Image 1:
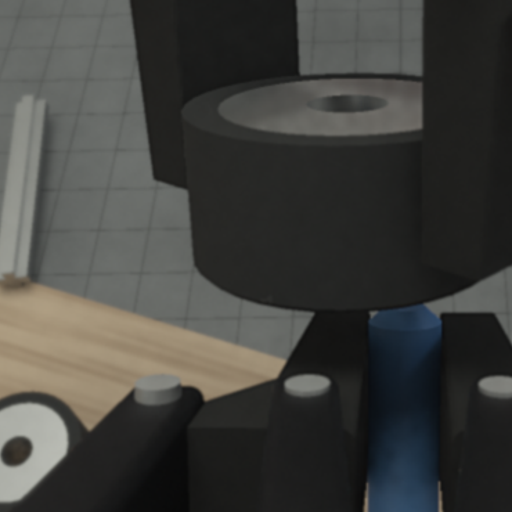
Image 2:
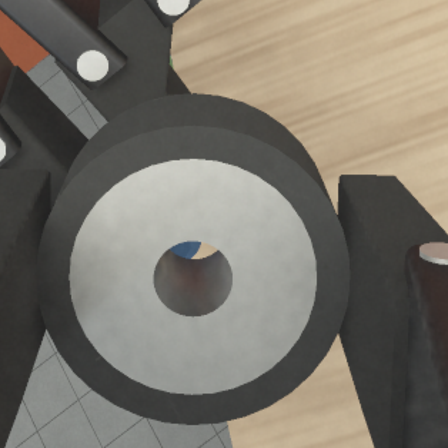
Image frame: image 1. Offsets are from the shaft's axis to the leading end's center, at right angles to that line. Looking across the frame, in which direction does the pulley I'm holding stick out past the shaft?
To the left.
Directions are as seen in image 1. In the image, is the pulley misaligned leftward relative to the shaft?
Yes
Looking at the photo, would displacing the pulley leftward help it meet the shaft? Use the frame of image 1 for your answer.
No
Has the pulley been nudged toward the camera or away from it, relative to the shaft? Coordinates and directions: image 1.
Toward it
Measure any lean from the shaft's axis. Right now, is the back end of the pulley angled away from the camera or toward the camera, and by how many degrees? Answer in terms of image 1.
Toward the camera, 12 degrees
